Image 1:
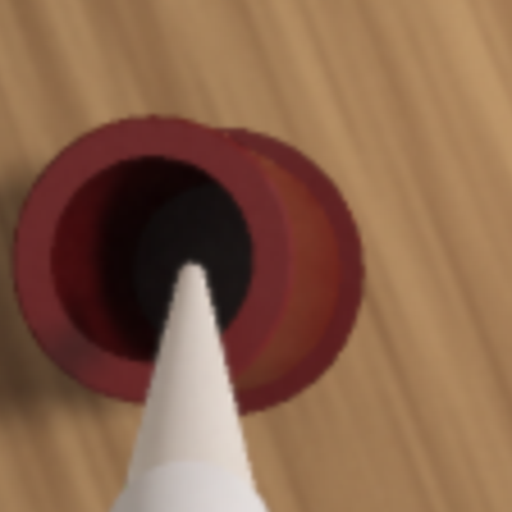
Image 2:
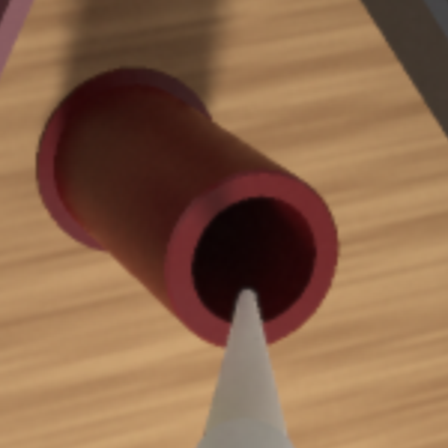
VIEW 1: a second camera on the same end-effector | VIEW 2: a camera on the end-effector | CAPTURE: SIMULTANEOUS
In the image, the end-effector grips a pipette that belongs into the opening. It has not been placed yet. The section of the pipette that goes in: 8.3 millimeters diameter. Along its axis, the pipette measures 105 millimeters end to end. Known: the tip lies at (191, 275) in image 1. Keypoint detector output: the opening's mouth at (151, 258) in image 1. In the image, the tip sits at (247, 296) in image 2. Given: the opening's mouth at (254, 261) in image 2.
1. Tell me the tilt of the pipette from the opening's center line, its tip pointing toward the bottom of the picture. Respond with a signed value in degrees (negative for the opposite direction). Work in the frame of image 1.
-21.3

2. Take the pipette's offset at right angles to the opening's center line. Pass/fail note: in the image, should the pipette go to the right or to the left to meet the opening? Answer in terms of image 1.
To the left

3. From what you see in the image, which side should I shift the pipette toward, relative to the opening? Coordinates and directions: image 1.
The left

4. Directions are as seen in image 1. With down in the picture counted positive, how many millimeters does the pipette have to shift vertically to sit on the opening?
-1 mm

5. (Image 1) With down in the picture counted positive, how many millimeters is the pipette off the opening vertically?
1 mm
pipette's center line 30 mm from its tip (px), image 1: (189, 450)
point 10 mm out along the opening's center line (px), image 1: (131, 255)
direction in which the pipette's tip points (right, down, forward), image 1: [0.01, -0.20, 0.98]
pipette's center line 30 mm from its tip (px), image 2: (245, 411)
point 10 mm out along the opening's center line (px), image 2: (291, 290)
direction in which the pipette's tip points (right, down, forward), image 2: [0.01, -0.20, 0.98]
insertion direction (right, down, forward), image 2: [-0.37, -0.18, 0.91]
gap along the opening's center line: 3 mm
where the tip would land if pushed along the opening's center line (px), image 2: (236, 288)
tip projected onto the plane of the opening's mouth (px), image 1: (197, 276)
